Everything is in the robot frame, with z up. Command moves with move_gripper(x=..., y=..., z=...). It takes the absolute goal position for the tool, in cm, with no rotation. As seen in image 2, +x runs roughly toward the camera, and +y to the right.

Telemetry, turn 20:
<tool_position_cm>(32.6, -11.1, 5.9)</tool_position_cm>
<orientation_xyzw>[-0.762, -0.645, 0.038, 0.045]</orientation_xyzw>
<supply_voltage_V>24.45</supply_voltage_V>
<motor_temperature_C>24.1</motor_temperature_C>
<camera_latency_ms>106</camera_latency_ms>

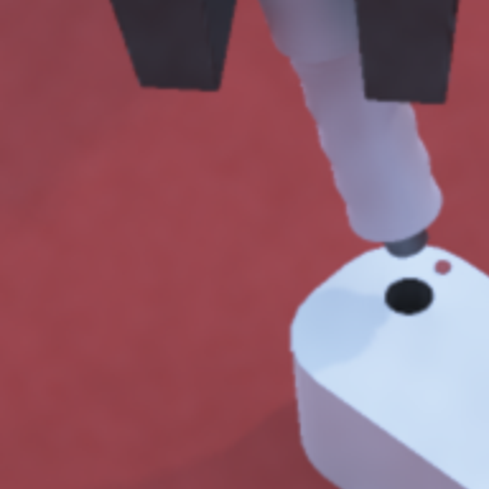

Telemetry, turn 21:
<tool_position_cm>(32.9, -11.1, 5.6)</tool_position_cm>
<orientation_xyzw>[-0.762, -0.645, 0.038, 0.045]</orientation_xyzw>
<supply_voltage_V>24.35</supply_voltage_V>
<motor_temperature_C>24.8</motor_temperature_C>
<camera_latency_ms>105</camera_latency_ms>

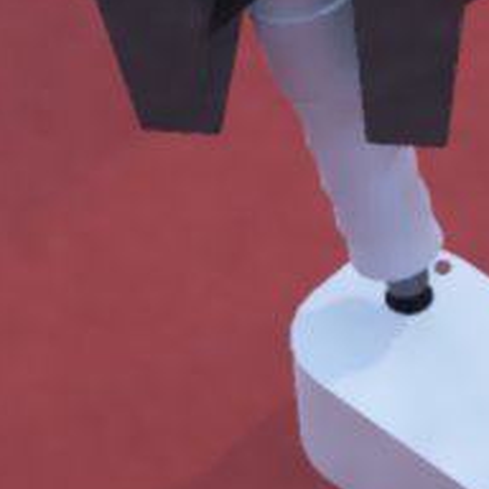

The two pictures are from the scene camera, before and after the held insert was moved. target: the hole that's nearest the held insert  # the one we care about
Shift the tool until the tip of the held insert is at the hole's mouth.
move_gripper(x=32.7, y=-11.1, z=5.2)
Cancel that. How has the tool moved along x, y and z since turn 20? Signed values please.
(0.3, 0.0, -0.3)
